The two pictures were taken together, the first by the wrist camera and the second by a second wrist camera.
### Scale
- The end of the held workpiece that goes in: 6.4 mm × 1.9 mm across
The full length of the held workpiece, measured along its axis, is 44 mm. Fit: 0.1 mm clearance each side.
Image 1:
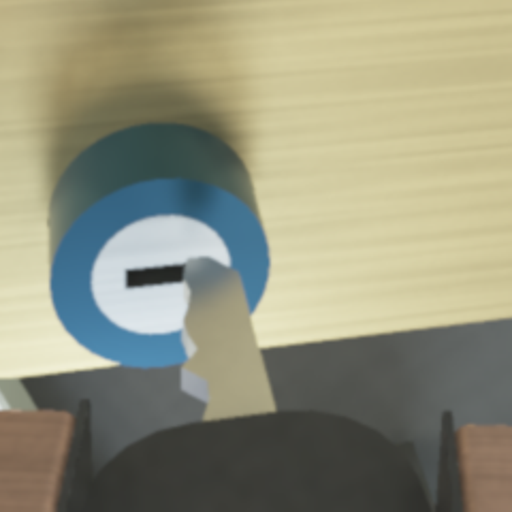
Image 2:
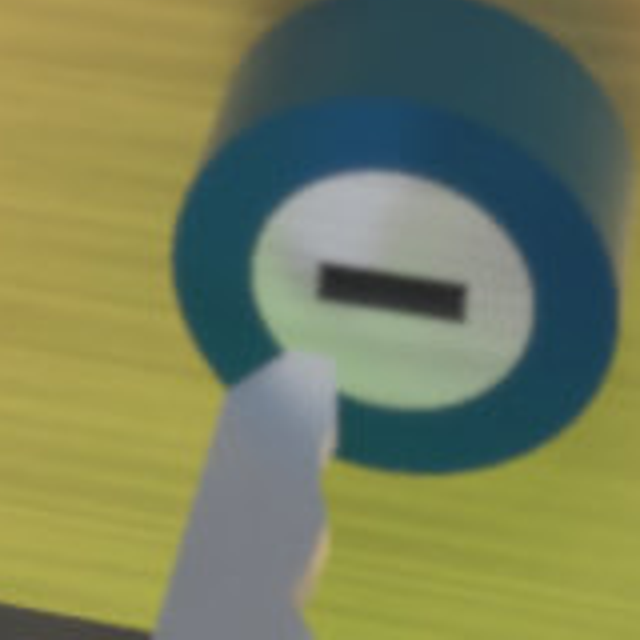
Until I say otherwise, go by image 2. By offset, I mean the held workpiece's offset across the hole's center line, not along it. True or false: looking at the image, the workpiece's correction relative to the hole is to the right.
True
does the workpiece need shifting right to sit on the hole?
yes
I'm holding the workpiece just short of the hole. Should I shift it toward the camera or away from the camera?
I should shift it toward the camera.
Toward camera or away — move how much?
3.1 mm toward the camera.
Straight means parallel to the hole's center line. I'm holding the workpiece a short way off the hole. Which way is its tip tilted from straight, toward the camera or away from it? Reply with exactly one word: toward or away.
toward
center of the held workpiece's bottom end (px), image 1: (197, 266)
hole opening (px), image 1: (161, 275)
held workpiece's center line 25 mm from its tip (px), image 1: (242, 468)
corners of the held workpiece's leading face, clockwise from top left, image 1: (186, 257), (208, 255), (208, 275), (187, 277)
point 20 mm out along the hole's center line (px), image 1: (186, 447)
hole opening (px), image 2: (391, 291)
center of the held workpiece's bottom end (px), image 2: (312, 370)
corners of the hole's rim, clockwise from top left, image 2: (318, 259), (467, 283), (465, 323), (316, 299)
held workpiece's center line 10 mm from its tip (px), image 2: (264, 551)
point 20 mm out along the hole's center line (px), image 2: (306, 631)
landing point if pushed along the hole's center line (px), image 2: (323, 329)
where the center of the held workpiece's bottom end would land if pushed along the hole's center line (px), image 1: (194, 246)
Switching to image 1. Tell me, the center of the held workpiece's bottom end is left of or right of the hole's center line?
right
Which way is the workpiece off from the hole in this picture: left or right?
right
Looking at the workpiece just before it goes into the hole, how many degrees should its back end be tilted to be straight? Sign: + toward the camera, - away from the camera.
-5°
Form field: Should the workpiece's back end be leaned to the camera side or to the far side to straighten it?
The back end should be leaned 5° to the far side.
